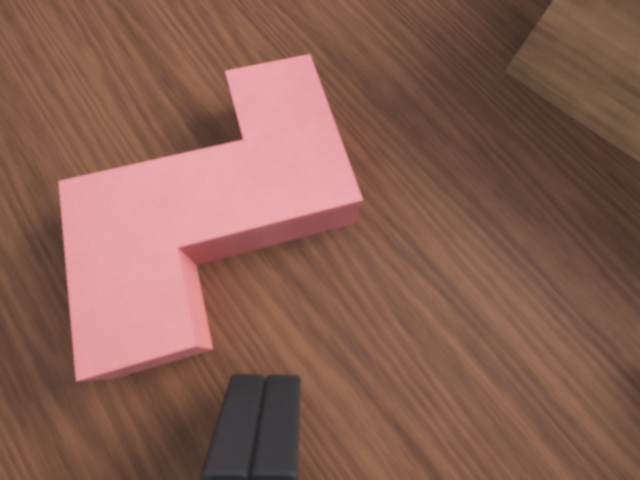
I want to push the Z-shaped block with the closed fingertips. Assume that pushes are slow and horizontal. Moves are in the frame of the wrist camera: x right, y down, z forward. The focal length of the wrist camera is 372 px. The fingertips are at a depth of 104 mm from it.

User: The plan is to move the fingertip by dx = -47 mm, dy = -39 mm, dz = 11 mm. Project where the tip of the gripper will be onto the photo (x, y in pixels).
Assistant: (119, 253)

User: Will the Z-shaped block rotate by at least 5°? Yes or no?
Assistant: Yes

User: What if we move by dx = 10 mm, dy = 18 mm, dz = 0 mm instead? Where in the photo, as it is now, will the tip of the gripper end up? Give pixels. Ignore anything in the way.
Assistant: (302, 457)
